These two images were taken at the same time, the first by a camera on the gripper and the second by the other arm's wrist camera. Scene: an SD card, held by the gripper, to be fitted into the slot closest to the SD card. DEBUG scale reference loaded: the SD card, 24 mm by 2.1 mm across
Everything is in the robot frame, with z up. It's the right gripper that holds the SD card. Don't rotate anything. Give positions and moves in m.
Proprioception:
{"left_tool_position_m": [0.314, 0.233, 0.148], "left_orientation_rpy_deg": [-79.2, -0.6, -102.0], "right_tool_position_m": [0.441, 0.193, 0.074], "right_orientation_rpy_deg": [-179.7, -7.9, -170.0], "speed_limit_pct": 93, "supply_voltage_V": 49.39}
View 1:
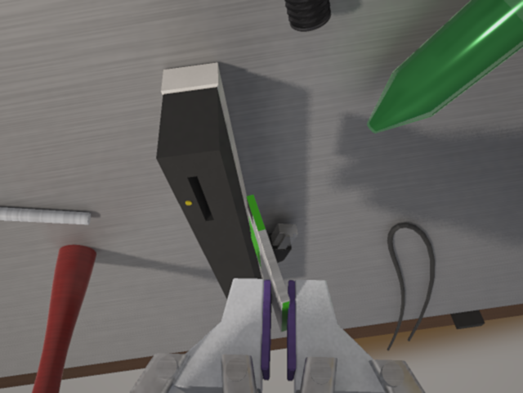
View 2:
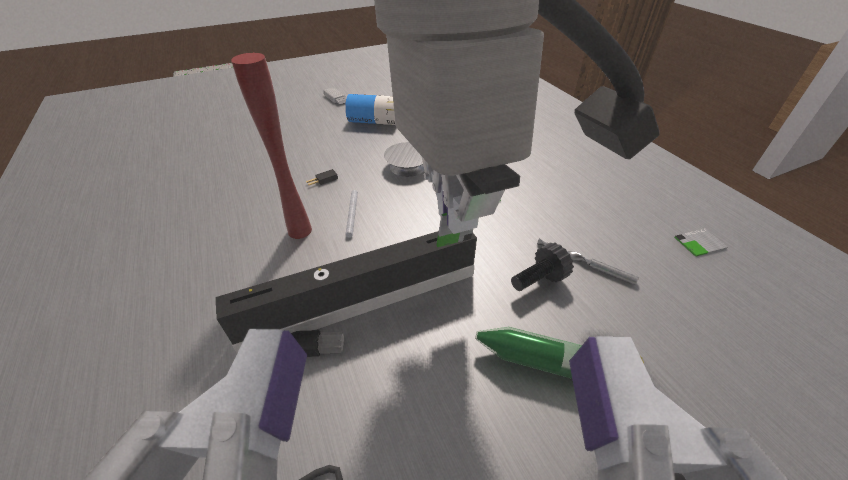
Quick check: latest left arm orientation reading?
[-79.2, -0.6, -102.0]
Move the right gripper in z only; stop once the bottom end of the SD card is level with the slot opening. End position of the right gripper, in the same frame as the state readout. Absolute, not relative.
[0.441, 0.193, 0.065]
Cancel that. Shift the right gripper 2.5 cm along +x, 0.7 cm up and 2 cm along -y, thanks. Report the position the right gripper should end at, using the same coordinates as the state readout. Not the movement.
[0.466, 0.173, 0.081]
